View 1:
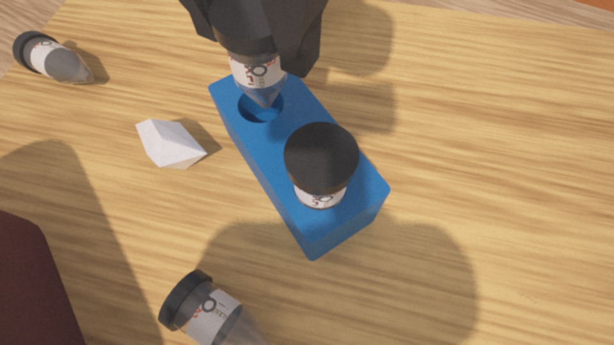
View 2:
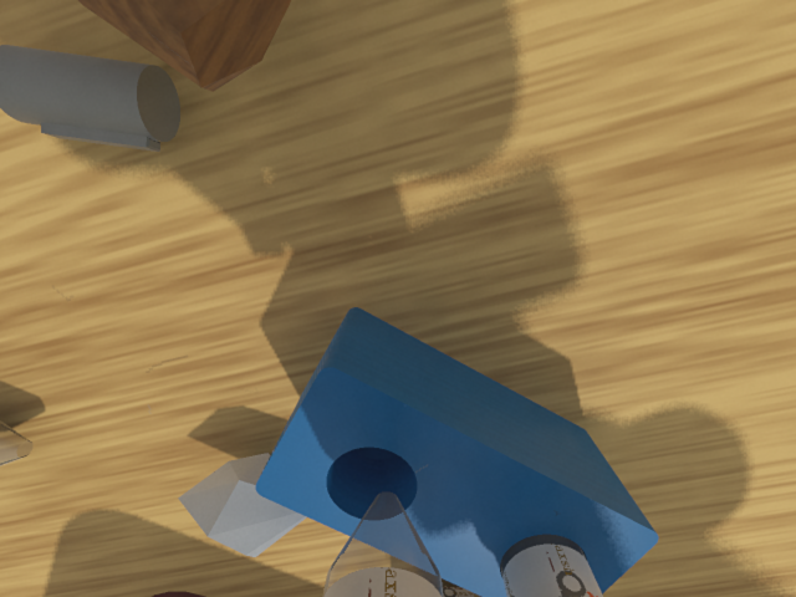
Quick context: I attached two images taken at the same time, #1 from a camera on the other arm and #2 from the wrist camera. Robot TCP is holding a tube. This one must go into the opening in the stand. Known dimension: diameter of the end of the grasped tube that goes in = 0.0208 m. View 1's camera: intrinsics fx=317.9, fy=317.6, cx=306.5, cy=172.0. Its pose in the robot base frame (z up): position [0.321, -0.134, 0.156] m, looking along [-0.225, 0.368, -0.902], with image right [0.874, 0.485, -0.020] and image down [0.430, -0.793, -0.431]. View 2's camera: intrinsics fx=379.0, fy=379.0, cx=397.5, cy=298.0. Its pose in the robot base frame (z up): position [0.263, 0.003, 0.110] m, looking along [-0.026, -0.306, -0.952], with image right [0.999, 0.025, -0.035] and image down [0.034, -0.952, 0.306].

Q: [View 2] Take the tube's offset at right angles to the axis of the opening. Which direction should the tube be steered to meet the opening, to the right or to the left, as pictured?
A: It should be steered to the left.

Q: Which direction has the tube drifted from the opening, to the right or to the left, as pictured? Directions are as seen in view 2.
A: It has drifted to the right.

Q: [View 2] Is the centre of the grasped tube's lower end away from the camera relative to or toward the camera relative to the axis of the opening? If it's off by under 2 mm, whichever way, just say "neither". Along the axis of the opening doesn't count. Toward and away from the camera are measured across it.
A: neither

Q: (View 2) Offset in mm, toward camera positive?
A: -0.6 mm
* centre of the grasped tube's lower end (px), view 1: (265,103)
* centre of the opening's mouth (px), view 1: (260,103)
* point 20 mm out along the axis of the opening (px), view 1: (253,72)
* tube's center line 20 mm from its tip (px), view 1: (260,72)
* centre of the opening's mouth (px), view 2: (371,485)
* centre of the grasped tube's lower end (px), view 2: (386,500)
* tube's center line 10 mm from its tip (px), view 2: (385,541)
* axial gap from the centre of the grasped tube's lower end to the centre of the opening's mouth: 3.4 mm
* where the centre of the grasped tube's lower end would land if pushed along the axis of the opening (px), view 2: (387,489)
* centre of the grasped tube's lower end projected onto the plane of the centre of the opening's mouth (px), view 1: (266,108)

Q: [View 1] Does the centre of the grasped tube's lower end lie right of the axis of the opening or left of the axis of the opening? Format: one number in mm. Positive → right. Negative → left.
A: 2.2

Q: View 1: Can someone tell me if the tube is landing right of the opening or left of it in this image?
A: It's landing right of it.

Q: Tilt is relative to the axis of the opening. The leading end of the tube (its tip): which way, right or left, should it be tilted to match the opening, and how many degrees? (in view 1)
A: Right, 2°

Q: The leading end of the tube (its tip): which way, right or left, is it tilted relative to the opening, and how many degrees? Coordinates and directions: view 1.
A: Left, 2°
